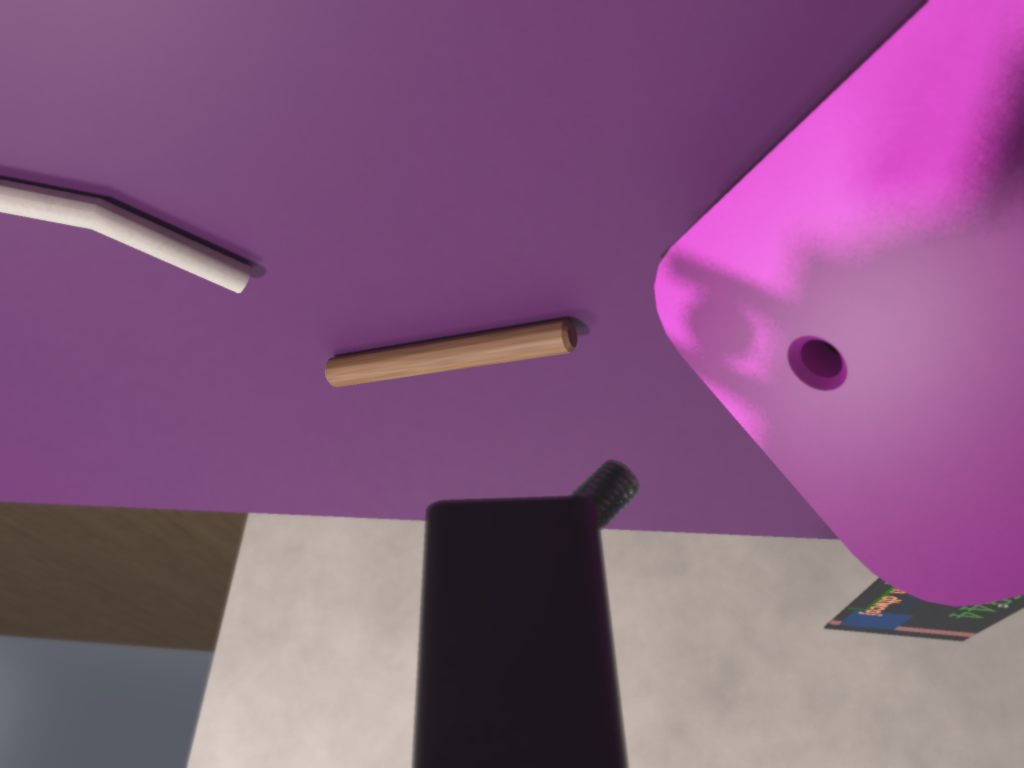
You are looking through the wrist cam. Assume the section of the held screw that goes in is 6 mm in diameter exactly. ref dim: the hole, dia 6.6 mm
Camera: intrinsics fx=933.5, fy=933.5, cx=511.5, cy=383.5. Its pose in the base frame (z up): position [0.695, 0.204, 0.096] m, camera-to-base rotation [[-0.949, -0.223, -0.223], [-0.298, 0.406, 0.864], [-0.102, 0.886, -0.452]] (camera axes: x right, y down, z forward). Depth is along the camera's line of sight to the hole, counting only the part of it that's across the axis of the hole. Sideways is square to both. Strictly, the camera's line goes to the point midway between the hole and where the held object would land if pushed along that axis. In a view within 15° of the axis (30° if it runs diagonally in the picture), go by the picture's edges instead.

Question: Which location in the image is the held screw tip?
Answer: (622, 477)
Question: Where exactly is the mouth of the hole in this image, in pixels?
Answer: (816, 363)
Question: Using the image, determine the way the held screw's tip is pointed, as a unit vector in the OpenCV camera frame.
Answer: [0.67, -0.55, 0.50]
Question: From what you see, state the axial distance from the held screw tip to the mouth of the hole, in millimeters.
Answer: 37
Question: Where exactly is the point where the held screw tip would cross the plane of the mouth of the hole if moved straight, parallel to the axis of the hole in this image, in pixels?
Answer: (768, 335)
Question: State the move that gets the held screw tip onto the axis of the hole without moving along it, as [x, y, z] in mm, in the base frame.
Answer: [-6.1, -3.0, 4.7]
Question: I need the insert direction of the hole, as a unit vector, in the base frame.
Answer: [-0.63, 0.06, -0.78]
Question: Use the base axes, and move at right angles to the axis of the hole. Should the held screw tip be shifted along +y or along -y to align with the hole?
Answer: -y
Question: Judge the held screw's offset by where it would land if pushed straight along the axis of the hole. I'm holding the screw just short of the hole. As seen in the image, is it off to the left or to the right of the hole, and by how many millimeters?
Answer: To the left, 8 mm
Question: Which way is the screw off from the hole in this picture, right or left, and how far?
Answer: Left, 8 mm
